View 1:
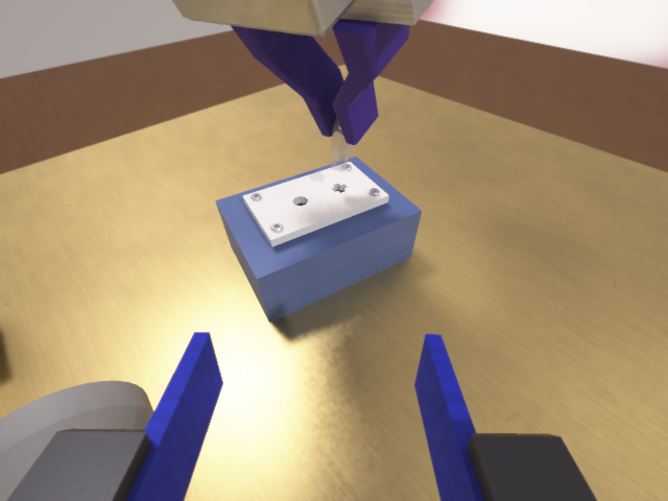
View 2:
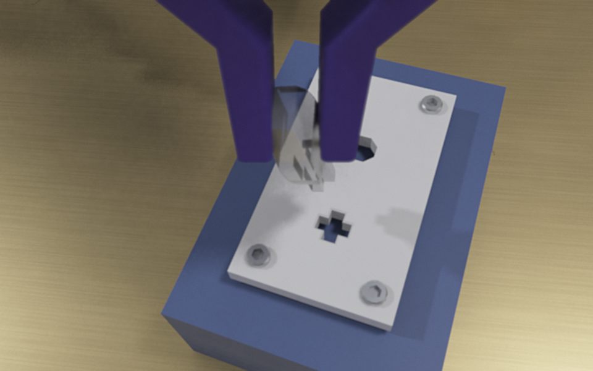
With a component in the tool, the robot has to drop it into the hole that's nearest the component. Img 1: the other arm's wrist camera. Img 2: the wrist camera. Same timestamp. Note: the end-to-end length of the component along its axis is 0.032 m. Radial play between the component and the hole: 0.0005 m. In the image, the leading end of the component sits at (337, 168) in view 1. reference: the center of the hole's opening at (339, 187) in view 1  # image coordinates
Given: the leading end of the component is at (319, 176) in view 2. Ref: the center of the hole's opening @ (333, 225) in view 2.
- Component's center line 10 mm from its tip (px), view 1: (342, 149)
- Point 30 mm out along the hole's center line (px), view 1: (339, 133)
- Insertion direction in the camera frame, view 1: [0.01, 0.69, 0.73]
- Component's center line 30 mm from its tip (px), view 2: (286, 111)
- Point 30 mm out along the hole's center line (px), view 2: (333, 154)
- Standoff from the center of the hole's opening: 0.015 m
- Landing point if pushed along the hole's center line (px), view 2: (320, 208)
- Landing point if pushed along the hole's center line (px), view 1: (337, 193)
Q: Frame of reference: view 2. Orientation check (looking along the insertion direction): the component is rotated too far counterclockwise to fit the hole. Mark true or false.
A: True
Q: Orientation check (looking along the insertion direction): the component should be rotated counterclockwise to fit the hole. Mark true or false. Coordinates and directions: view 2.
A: False
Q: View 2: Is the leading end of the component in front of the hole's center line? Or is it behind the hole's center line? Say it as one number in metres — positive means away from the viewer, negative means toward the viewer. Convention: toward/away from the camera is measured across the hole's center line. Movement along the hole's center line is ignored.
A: 0.005
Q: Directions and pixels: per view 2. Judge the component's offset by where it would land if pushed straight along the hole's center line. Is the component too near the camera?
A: No
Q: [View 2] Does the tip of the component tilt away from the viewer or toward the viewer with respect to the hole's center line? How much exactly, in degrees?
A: Away, 10°
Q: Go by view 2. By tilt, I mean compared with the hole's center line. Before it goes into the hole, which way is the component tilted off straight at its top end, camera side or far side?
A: Camera side
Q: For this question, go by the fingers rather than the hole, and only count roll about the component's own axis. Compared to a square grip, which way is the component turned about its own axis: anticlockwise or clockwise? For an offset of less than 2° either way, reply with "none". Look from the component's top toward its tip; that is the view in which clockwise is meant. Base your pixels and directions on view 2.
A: Clockwise
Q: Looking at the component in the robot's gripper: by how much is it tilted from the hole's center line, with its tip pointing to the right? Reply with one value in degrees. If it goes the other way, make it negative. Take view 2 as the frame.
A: 9
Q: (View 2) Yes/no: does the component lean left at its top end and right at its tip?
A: yes
